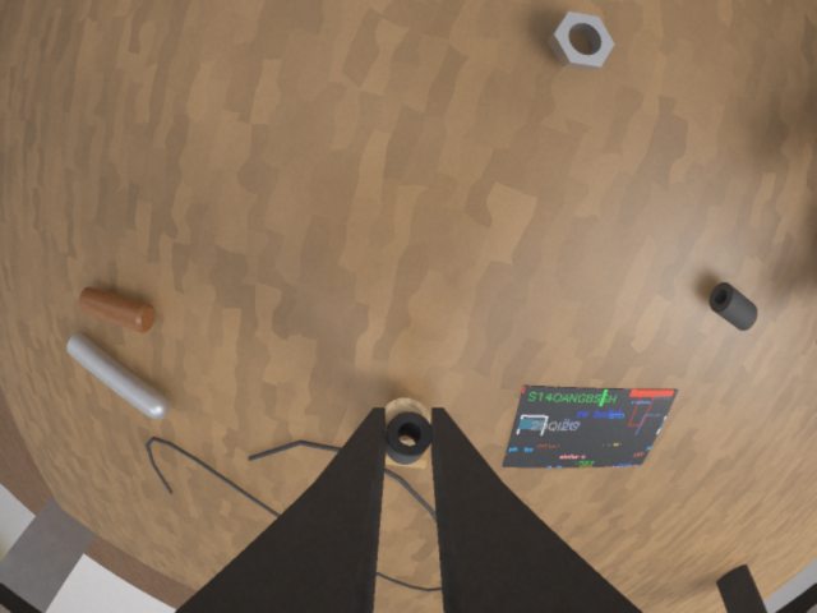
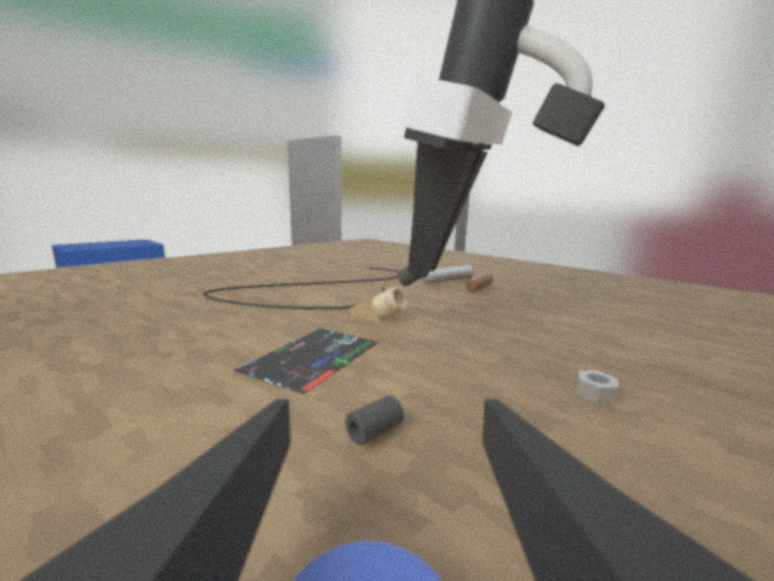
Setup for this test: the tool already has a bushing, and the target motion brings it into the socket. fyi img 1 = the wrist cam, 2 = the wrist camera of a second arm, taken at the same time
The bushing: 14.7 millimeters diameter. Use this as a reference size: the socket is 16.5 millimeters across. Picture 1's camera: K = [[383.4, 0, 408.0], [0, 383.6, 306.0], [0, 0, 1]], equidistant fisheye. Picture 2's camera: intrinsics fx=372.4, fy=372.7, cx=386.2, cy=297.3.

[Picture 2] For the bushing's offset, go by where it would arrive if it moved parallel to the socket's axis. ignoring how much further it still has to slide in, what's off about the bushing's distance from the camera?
it's too close

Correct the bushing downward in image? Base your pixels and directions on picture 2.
Yes

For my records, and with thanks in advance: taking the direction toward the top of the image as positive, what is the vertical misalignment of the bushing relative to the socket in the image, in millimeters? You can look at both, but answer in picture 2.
+13 mm

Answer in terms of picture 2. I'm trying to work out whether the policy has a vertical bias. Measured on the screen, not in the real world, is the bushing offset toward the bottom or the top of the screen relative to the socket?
Top
